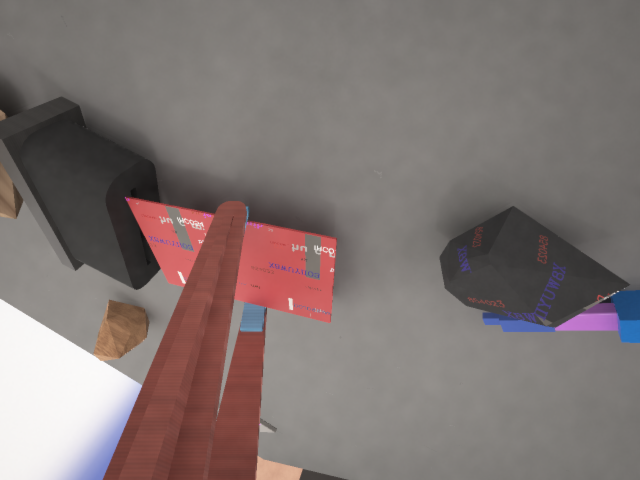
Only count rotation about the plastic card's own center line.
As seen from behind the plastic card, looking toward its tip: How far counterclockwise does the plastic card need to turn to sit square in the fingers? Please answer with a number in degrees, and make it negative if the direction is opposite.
4
